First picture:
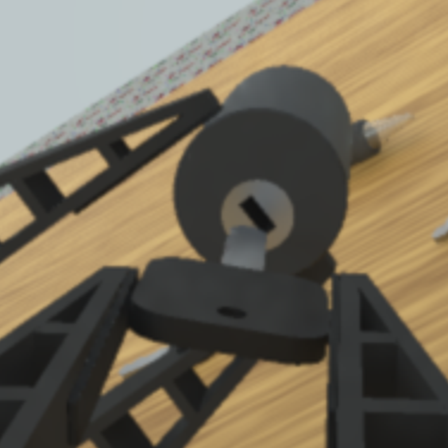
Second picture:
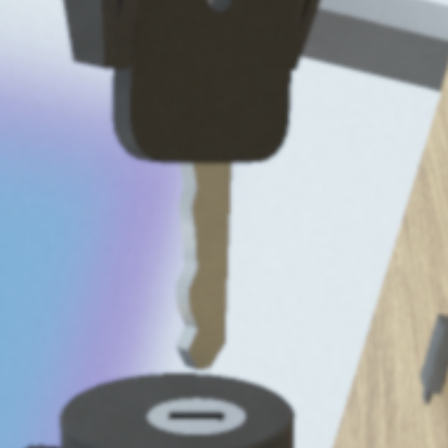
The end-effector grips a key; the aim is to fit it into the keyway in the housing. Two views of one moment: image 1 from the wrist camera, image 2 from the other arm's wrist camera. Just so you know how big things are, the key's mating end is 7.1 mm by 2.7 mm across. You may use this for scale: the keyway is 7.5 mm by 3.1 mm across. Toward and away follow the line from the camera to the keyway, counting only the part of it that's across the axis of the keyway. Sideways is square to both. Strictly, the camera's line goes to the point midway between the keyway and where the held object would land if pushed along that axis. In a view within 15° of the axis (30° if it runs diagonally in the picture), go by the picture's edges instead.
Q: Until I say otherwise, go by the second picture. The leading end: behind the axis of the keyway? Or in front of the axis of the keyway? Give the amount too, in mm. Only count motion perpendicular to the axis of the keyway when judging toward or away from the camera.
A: In front, 1.7 mm
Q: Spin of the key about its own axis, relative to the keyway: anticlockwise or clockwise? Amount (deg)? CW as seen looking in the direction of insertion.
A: Anticlockwise, 42 deg
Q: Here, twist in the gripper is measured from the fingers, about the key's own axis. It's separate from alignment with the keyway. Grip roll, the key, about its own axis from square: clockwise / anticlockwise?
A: Clockwise
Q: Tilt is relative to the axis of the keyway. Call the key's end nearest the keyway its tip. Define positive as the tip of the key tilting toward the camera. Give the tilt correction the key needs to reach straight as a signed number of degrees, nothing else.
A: -4
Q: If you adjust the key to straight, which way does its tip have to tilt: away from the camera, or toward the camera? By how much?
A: Away from the camera, 4 degrees
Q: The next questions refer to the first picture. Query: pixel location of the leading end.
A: [246, 233]
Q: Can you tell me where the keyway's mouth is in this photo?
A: [257, 215]
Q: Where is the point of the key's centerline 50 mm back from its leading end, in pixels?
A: [228, 331]
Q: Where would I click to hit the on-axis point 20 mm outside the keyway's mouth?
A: [245, 248]
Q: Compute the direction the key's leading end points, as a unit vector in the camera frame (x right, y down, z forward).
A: [-0.03, -0.07, 1.00]
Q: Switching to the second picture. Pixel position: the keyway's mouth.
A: [196, 416]
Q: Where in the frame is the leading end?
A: [197, 367]
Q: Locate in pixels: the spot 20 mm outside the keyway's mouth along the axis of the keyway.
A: [198, 271]
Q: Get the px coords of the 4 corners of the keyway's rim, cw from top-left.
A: [169, 411], [224, 412], [224, 420], [167, 419]
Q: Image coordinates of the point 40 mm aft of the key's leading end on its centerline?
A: [207, 59]
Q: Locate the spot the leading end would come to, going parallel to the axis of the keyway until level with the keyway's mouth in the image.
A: [197, 420]
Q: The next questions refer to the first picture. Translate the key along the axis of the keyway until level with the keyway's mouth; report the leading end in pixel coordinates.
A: [250, 221]
